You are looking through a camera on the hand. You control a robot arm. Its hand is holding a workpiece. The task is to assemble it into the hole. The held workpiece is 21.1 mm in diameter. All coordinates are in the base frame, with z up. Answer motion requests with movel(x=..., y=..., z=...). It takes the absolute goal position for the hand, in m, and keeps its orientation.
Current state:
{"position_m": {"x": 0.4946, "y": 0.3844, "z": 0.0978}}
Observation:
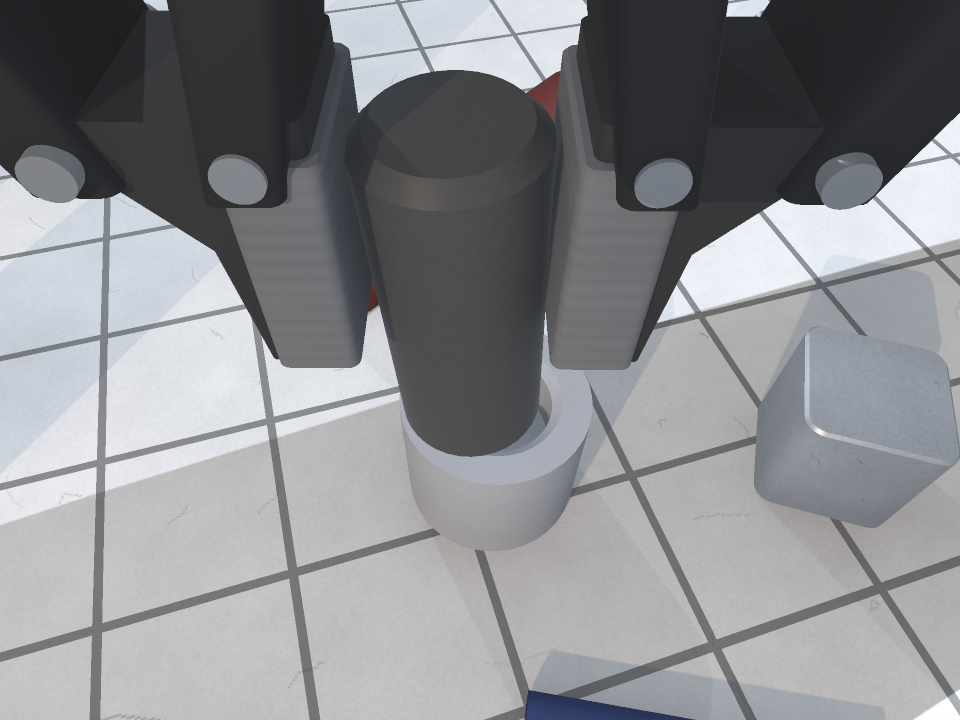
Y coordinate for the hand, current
0.3844

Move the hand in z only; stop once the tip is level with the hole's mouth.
movel(x=0.4946, y=0.3844, z=0.0705)

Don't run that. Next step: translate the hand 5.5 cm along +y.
movel(x=0.4946, y=0.4394, z=0.0978)
